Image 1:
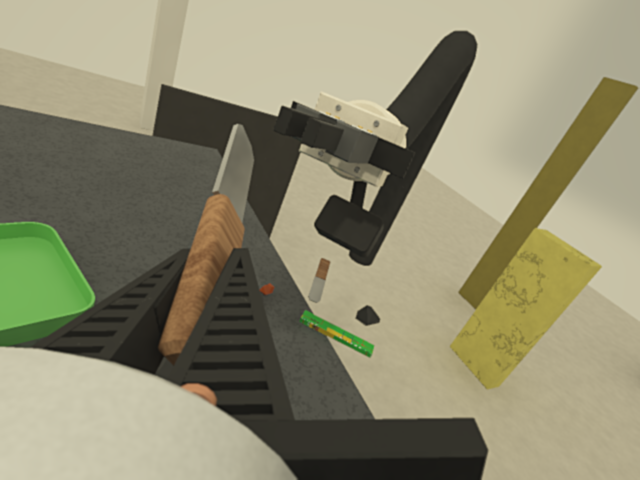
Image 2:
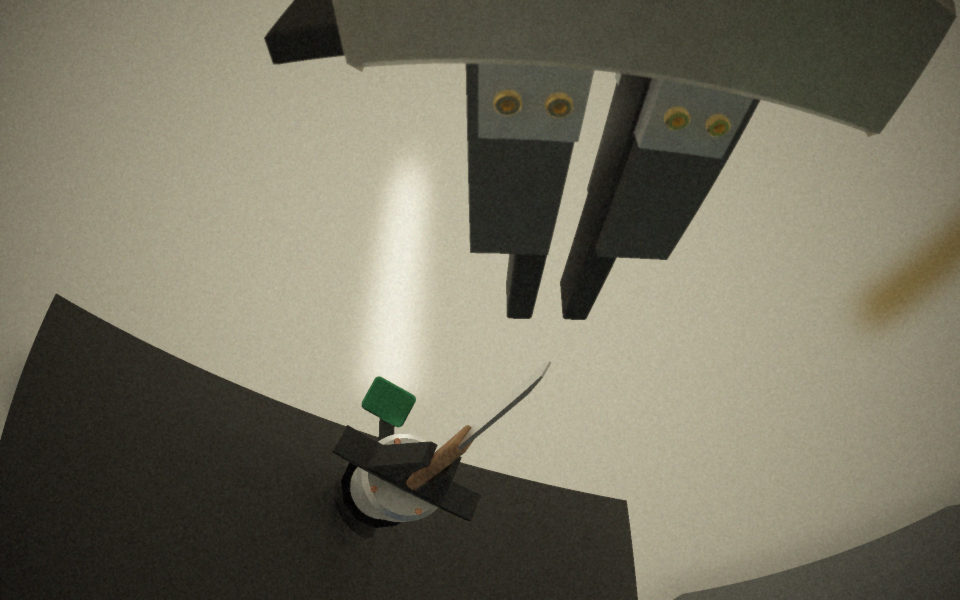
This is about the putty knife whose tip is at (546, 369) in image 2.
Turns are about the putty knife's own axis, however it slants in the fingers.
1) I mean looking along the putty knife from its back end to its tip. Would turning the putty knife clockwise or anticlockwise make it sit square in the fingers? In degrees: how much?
15° clockwise

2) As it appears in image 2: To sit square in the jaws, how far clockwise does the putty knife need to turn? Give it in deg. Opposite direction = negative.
-15

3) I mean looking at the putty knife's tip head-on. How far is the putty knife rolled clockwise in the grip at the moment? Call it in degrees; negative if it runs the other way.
15

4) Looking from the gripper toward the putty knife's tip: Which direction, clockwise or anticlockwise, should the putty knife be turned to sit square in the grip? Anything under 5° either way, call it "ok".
Clockwise
